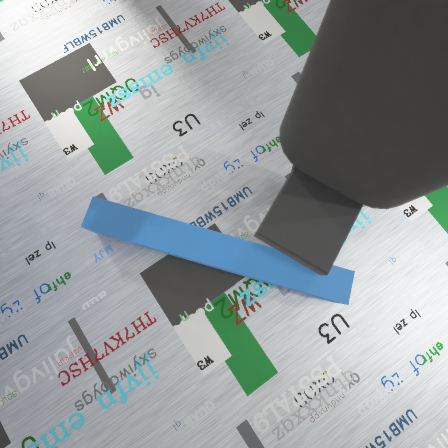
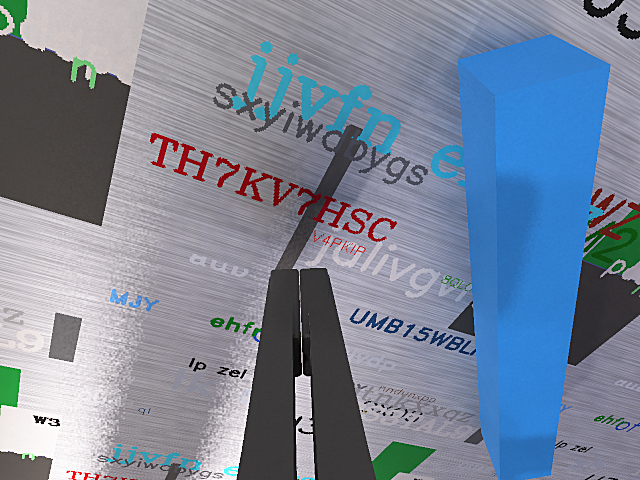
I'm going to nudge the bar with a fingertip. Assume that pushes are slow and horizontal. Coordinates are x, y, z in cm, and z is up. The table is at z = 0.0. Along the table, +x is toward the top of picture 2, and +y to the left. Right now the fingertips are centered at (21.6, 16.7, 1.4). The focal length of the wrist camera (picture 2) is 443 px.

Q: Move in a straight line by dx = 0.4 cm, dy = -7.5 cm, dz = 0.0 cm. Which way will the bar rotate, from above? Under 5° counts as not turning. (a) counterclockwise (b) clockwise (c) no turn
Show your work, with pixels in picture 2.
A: The push goes from (299, 288) to (590, 264).
In picture 2, it goes mostly right.
The center of mass is at (517, 327). Projected to the push's height, it's at (522, 336).
The push's line passes above the center of mass.
Pushing right, above the center of mass, turns it clockwise.
Answer: b
